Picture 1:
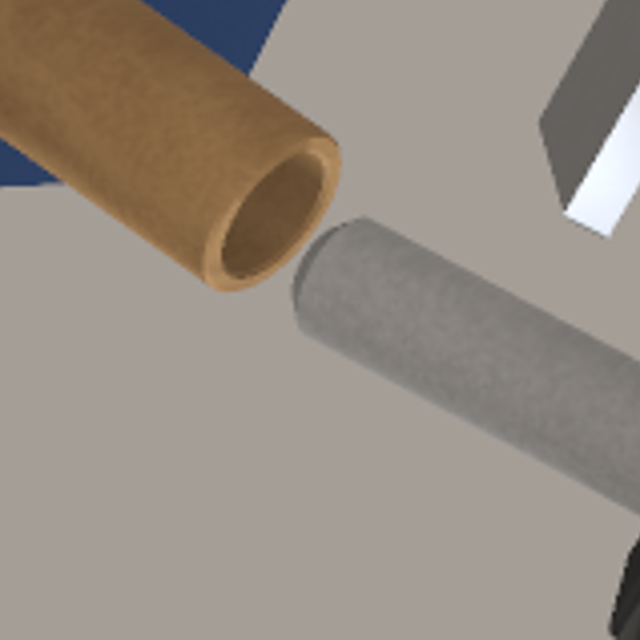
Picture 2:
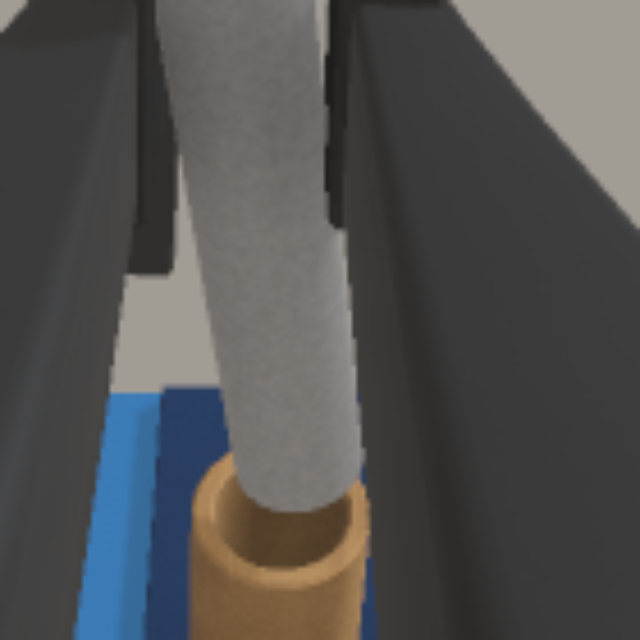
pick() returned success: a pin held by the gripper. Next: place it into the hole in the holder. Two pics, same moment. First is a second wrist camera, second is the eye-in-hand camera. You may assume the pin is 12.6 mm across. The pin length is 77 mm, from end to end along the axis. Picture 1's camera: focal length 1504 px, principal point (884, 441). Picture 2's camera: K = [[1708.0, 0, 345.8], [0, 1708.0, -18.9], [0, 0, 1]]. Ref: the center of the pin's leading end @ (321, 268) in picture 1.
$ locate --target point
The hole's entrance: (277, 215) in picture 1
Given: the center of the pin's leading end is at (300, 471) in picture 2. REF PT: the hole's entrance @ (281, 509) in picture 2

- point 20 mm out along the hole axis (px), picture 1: (448, 336)
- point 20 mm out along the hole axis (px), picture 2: (288, 374)
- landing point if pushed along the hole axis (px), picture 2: (298, 511)
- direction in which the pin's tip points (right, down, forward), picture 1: [-0.88, -0.46, 0.07]
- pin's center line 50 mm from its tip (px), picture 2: (245, 79)
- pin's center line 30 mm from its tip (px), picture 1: (596, 415)

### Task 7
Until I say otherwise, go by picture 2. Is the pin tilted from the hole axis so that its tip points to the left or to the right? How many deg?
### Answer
right, 8 degrees

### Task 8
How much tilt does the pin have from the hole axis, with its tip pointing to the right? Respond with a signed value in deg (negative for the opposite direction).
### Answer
+8

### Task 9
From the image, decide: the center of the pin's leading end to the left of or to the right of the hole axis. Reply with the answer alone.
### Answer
right

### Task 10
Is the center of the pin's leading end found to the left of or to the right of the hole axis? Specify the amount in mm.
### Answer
right, 1.7 mm
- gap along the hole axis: 6.2 mm
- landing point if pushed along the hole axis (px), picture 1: (268, 230)
